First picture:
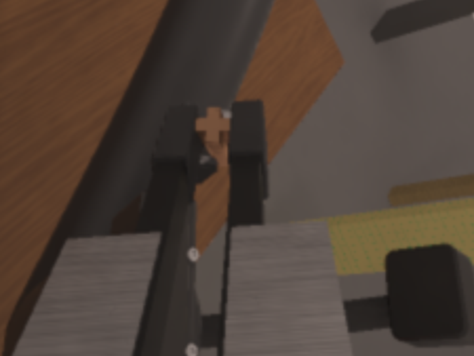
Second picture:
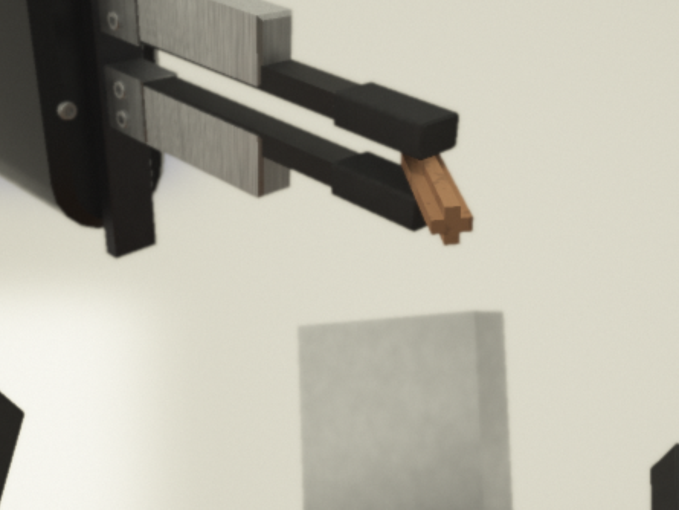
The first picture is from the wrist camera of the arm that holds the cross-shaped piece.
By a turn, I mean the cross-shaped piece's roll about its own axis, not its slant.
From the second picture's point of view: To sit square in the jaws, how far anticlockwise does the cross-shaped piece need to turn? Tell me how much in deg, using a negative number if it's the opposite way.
-5
